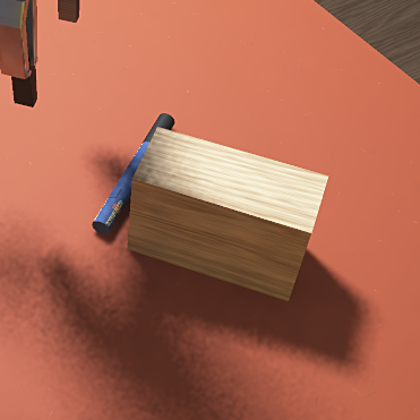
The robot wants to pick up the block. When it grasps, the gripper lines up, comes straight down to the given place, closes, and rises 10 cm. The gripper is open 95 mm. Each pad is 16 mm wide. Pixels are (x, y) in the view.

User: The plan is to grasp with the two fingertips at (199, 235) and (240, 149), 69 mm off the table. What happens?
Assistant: It's held firmly, and lifts cleanly.
